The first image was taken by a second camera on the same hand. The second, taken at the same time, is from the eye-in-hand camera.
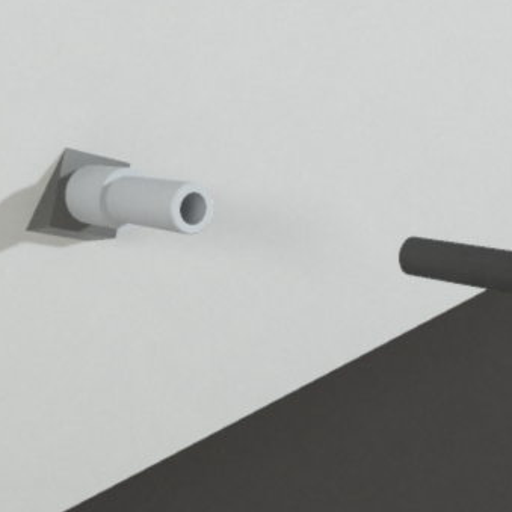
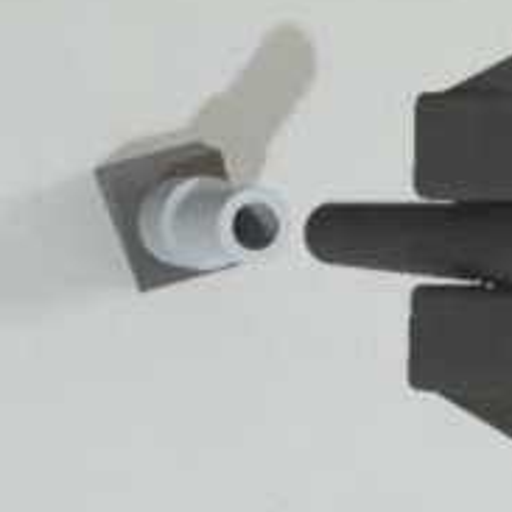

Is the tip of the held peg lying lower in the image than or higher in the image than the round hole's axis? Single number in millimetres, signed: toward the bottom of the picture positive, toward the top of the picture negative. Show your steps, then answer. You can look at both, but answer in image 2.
Tip at x=331, y=233, round hole at x=255, y=226
Gap along the axis ≈ 58.1 mm
Pushed straight in, it lands at x=206, y=224
Its miss has a component of 1.4 px toward the top of the picture
Scale that way ≈ 6.67 px/mm
Offset = 1.4 / 6.67 = 0.2 mm
Answer: -0.2
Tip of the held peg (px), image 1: x=408, y=255
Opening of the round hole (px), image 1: x=193, y=208
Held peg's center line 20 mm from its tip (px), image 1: x=499, y=270
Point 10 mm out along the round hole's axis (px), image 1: x=219, y=212
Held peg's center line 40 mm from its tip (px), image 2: x=489, y=242
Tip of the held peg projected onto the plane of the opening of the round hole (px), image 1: x=216, y=223
